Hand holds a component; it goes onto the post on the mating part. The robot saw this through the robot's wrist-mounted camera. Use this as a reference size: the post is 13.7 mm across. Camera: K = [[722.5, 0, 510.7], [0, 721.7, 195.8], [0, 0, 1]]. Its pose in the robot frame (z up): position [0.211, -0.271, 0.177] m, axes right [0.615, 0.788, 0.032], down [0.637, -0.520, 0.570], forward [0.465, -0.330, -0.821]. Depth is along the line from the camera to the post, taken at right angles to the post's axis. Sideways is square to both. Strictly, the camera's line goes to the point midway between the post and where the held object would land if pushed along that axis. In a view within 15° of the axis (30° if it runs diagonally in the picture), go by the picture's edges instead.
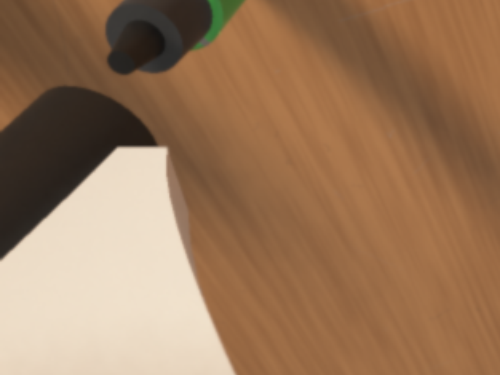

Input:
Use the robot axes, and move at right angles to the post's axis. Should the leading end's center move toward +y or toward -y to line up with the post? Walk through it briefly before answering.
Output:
Move to the right ≈ -4.8 mm, along [1.00, 0.06, 0.00]
Move away from the viewer ≈ -3.6 mm, along [0.06, -1.00, 0.00]
y: -4.8 × 0.06 + -3.6 × -1.0 = 3.3 mm
So: +y
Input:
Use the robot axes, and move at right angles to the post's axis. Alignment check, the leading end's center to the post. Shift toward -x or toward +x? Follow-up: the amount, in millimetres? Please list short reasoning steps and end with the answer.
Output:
Move to the right ≈ -4.8 mm, along [1.00, 0.06, 0.00]
Move away from the viewer ≈ -3.6 mm, along [0.06, -1.00, 0.00]
x: -4.8 × 1.0 + -3.6 × 0.06 = -5.0 mm
So: -x, 5.0 mm
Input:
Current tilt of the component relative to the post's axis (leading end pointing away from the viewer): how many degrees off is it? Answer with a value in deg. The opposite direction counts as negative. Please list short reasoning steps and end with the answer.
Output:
If it were straight, the component would be seen about 40° from end-on
It's seen about 53° from end-on
Its rear end leans 53 - 40 = 13° away from the viewer, so its leading end points toward the viewer
So: -13
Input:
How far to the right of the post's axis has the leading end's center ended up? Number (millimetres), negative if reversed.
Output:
4.8
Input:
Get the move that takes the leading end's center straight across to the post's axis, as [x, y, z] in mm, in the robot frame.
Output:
[-5.0, 3.4, 0.0]
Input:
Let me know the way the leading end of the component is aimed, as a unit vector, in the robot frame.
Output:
[0.00, 0.23, -0.97]
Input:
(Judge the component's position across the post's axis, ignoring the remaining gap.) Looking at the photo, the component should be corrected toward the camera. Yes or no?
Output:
Yes
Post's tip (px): (120, 63)
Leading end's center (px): (100, 137)
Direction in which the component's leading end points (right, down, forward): [0.15, -0.67, 0.73]
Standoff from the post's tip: 12.8 mm
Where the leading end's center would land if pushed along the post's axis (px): (134, 97)
